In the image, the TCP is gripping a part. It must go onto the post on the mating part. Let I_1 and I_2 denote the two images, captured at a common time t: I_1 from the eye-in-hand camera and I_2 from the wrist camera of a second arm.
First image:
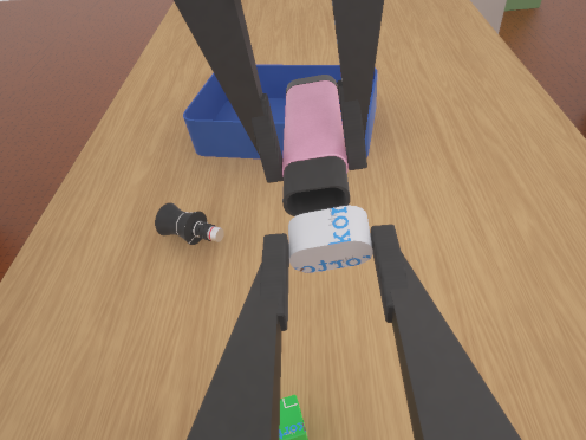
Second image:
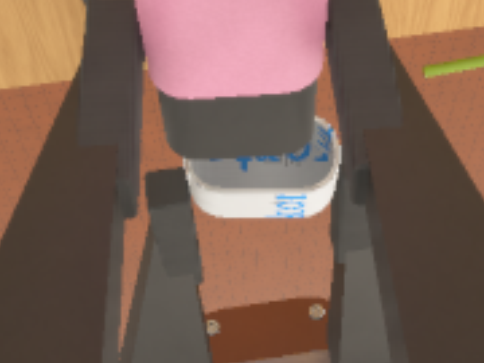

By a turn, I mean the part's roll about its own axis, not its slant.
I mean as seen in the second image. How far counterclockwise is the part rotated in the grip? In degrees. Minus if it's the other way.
-9
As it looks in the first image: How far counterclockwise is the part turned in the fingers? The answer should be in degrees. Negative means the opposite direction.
9
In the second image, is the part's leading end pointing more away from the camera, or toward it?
toward
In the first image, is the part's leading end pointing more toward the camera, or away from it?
away
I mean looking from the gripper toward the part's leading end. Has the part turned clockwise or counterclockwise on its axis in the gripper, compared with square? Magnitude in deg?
counterclockwise, 9 degrees
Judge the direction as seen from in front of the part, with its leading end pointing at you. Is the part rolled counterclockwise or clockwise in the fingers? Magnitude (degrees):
clockwise, 9 degrees
